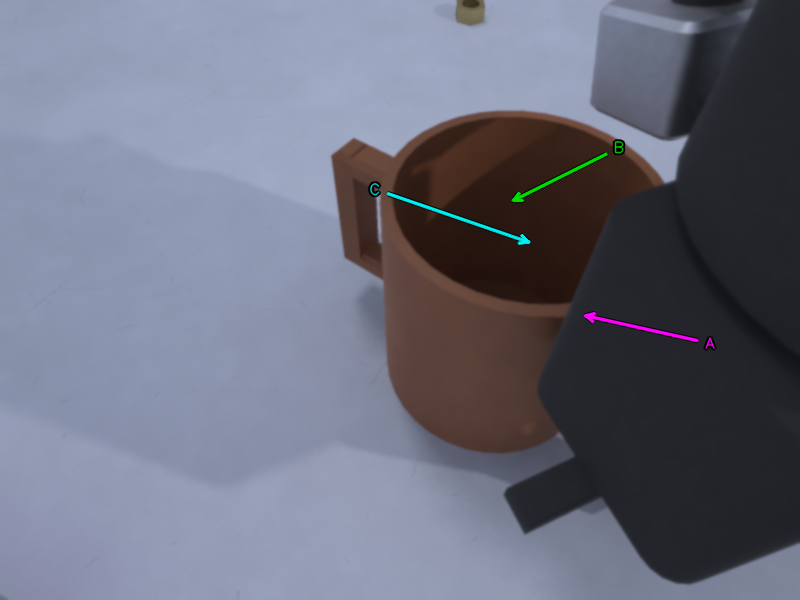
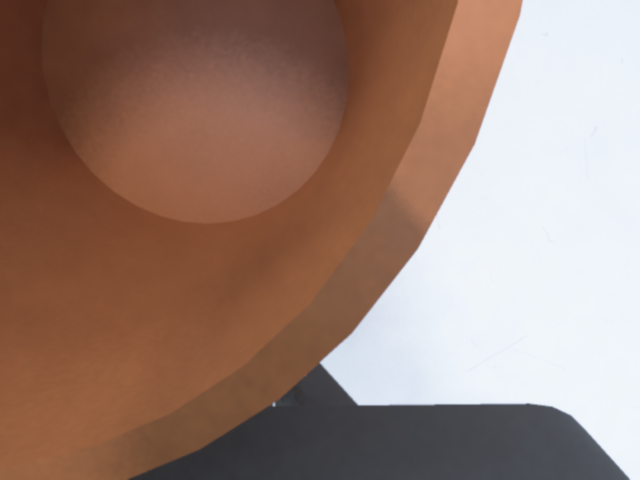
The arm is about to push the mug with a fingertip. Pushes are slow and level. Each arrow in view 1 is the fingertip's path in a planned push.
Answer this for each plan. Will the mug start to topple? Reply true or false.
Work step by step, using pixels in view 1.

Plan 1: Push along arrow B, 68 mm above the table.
Center of mass: [484, 295]
Path: [606, 154] to [513, 200]
The push is 68 mm up, and the edge of the base is 38 mm past the center of mass.
Tipping takes table friction over about 0.6, and most tables have less.
Answer: false
